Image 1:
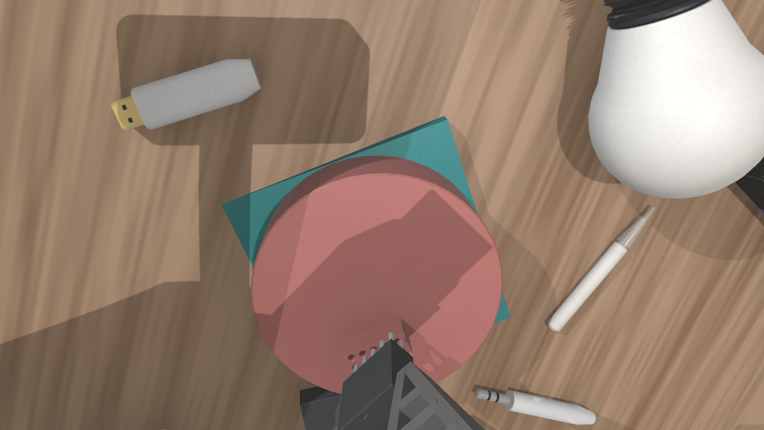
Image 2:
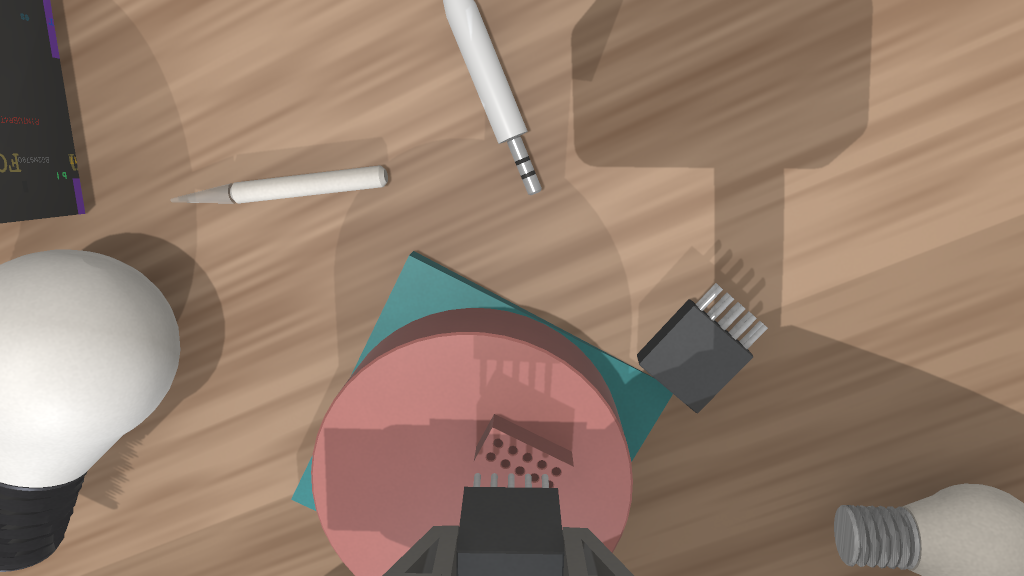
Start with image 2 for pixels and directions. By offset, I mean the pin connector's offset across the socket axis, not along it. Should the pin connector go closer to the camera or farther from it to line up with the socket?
Closer

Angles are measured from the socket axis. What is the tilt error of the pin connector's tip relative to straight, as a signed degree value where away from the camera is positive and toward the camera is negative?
-5°

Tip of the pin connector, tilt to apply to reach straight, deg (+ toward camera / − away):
-5°

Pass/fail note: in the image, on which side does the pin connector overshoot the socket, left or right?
Left

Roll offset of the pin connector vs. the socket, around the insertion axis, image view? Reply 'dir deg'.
ccw 26

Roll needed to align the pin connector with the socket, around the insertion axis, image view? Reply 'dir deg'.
cw 26
